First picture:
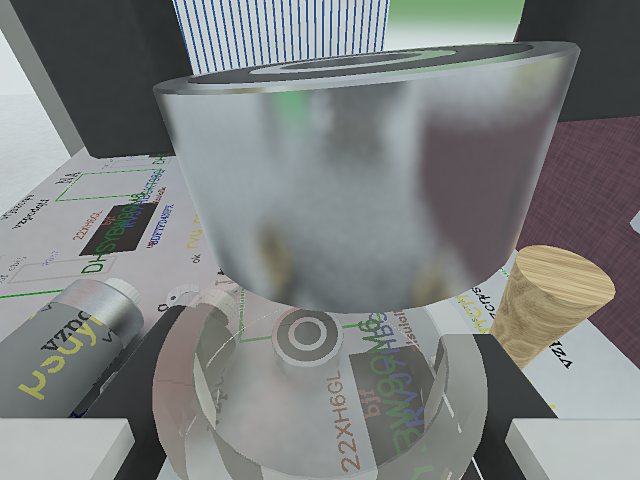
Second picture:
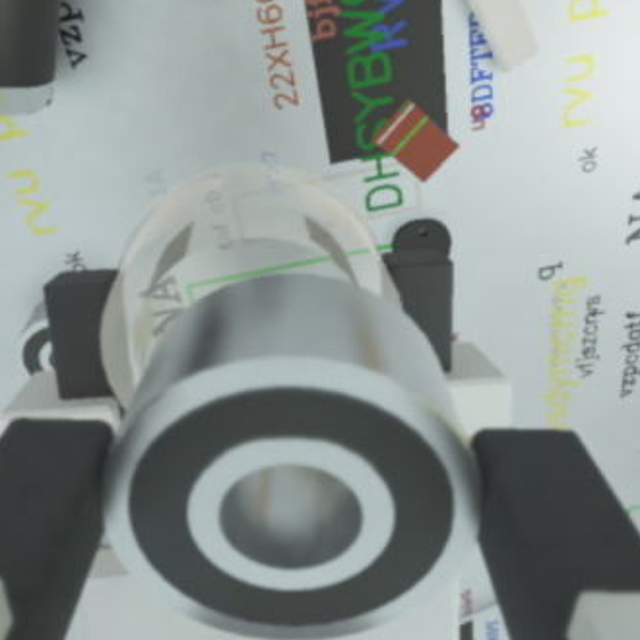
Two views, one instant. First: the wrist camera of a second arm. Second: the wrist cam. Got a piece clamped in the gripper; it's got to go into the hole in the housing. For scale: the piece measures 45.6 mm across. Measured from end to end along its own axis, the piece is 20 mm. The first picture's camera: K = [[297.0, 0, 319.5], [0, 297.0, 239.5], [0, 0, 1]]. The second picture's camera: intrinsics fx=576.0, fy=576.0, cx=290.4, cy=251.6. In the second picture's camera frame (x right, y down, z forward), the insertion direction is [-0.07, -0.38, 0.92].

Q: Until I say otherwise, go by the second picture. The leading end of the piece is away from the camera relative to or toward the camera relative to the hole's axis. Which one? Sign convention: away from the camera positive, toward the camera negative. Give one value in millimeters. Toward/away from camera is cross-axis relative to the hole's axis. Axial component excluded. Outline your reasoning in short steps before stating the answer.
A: The second picture: leading end at (292, 408), hole at (256, 349)
The first picture: leading end at (353, 206), hole at (320, 332)
Let g be the gap along the axis, d the offset away from the second picture's camera, and s the offset to the right in the second picture
s ≈ 5.5 mm
In the second picture it looks 9.1 mm out along the axis: 0.53 g + 0.85 d - 0.04 s = 9.1
In the first picture it looks 19.4 mm out along the axis: 0.65 g - 0.76 d + 0.01 s = 19.4
Solving: g = 24.6 mm, d = -4.4 mm
Answer: -4.4
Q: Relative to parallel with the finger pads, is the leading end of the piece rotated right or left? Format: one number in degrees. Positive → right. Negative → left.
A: 0
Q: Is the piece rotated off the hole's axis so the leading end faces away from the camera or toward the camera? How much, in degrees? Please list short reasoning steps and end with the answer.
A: If it were straight, the piece would be seen about 38° from end-on
It's seen about 39° from end-on
Its back end leans 39 - 38 = 1° away from the camera, so its leading end points toward the camera
Answer: 1° toward
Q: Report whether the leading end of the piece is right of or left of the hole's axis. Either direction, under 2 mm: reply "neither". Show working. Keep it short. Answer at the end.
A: Leading end at (292, 408), hole at (256, 349)
Gap along the axis ≈ 24.6 mm
Pushed straight in, it lands at (282, 326)
Its miss has a component of 28.5 px right
Scale that way ≈ 5.22 px/mm
Offset = 28.5 / 5.22 = 5.5 mm
Answer: right
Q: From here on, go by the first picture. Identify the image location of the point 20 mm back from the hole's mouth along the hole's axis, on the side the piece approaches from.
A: (320, 246)
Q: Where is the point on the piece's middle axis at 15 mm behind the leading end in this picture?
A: (350, 106)
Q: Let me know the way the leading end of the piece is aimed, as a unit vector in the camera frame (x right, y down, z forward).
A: [0.09, 0.83, 0.55]
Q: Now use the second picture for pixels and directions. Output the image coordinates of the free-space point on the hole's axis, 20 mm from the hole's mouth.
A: (258, 416)
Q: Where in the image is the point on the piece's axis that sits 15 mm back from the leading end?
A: (291, 485)
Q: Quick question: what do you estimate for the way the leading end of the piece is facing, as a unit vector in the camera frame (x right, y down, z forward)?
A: [0.02, -0.40, 0.92]
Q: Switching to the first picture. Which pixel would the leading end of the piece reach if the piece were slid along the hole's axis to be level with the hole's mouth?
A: (346, 314)
